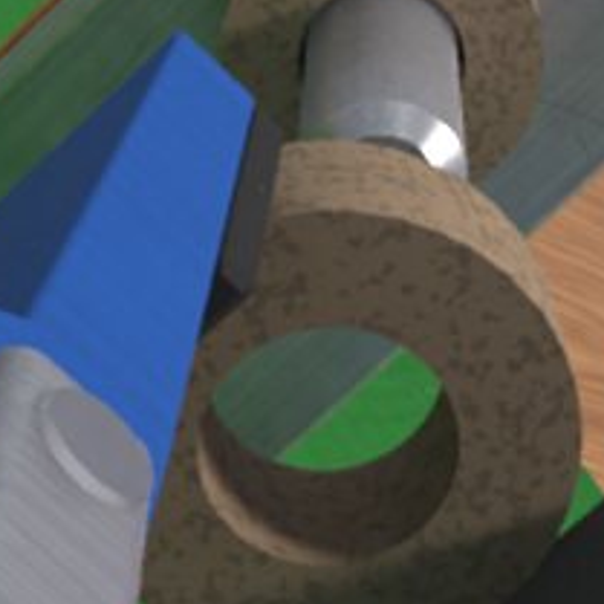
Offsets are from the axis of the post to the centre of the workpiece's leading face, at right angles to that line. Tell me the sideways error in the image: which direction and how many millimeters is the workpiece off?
Left, 3.3 mm
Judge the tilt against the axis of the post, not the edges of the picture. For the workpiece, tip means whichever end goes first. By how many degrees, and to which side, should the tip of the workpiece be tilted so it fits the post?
2.7° to the right
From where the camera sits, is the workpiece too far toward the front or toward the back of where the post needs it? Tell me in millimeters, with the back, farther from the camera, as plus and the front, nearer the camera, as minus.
-3.0 mm
